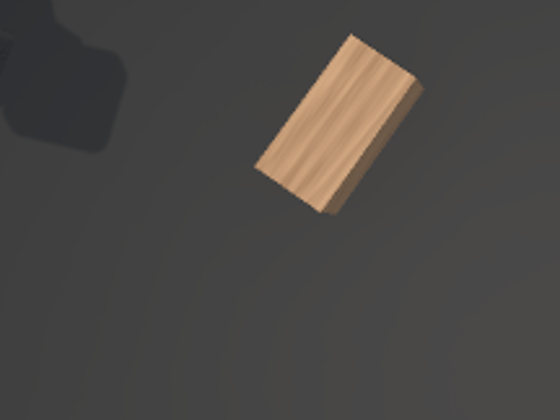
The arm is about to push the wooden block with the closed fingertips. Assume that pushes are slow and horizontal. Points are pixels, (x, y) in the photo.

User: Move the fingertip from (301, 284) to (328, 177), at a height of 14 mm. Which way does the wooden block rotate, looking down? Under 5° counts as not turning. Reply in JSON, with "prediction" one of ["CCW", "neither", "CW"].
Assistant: {"prediction": "neither"}

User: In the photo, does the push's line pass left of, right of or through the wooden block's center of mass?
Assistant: Through it

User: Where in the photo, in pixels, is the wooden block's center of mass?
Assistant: (343, 126)

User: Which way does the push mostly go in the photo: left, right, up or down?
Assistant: up
